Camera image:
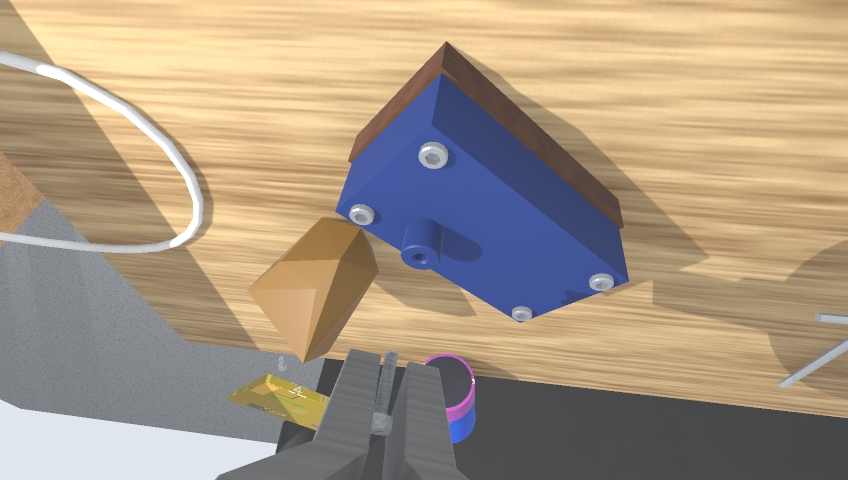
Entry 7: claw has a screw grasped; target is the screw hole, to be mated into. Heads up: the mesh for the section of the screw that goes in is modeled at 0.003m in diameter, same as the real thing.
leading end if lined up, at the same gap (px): (403, 357)
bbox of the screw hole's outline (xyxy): [413, 255, 426, 262]
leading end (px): (391, 353)
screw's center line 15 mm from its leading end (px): (378, 423)
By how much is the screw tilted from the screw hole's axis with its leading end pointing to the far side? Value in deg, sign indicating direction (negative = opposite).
-3
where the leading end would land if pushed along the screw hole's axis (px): (410, 254)
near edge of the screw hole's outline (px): (420, 255)
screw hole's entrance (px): (420, 258)
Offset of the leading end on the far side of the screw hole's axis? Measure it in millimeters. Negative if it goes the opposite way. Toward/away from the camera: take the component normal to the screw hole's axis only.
-1
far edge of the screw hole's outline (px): (419, 262)
